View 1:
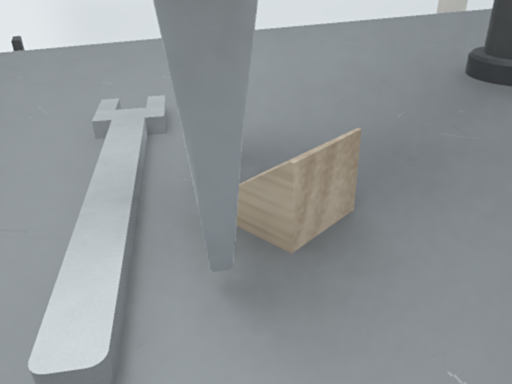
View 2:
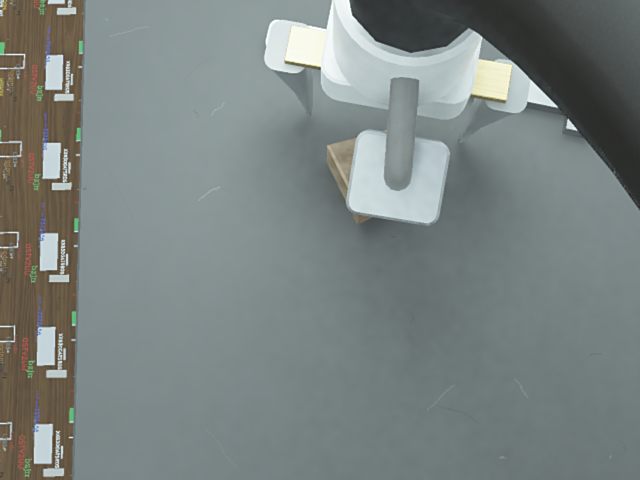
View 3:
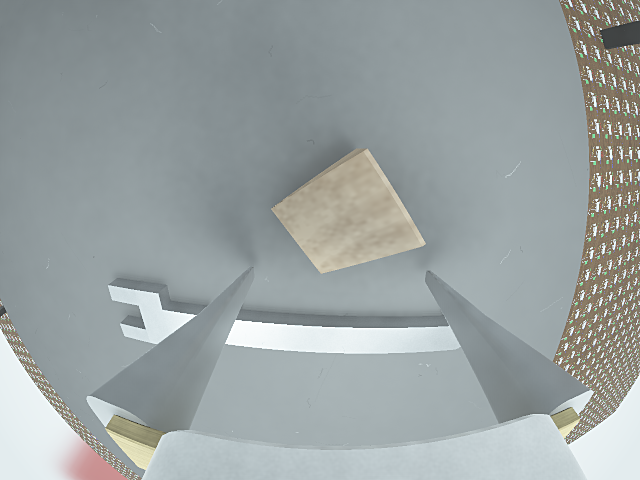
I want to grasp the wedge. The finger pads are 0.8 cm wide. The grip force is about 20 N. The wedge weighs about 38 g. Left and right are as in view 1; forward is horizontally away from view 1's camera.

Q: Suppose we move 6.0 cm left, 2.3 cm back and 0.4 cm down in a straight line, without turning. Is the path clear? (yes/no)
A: no
